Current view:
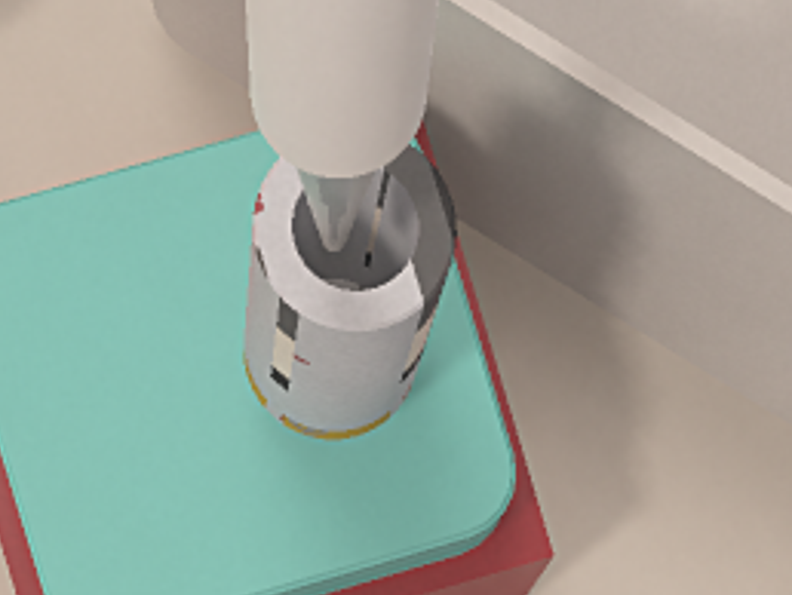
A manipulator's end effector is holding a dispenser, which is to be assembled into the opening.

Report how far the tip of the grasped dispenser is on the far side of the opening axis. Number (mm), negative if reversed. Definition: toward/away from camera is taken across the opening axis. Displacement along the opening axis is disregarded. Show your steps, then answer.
Tip at (333,241), opening at (355,226)
Gap along the axis ≈ 2.7 mm
Pushed straight in, it lands at (331,252)
Its miss has a component of 29.8 px toward the camera
Scale that way ≈ 10.0 px/mm
Offset = 29.8 / 10.0 = 3.0 mm
=> -3.0
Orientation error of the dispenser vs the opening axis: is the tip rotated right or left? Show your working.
Tip at (333,241)
30 mm back along its center line: (339,86)
If it were straight, that would be at (360,88)
The difference has a component of 21.2 px left
At about 12.05 px/mm, that's 21.2 / 12.05 = 1.8 mm
Its top leans asin(1.8 / 30) = 3° that way, so its tip points right
=> Right
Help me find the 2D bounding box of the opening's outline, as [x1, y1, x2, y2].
[292, 163, 418, 290]
